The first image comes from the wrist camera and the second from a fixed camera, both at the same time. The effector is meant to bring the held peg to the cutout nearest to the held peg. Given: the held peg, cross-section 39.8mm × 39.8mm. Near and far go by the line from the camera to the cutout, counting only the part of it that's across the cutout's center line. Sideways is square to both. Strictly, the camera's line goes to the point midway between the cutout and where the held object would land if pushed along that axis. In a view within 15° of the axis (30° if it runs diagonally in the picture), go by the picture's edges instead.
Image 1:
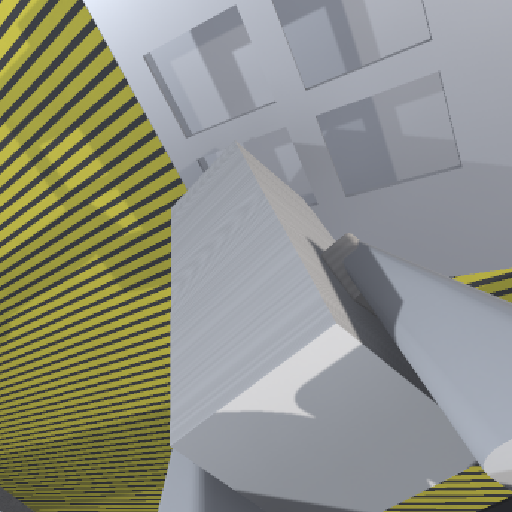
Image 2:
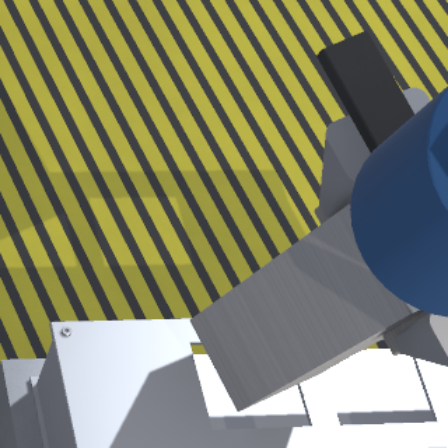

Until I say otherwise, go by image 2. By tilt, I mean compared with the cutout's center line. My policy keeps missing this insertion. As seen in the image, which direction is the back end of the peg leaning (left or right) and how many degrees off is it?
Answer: Right, 14.8 degrees
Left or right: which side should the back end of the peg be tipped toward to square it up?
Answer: Left
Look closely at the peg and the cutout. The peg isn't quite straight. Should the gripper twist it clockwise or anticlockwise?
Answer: clockwise
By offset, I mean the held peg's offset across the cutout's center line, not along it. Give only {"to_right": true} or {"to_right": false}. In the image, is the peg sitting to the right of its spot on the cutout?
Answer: {"to_right": false}
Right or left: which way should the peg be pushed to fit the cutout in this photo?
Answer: It should be pushed to the right.
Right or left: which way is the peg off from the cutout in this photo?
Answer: It's off to the left.
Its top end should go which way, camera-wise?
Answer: Away from the camera.
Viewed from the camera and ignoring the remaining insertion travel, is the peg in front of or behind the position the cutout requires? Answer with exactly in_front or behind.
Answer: behind
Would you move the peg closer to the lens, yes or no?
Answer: Yes
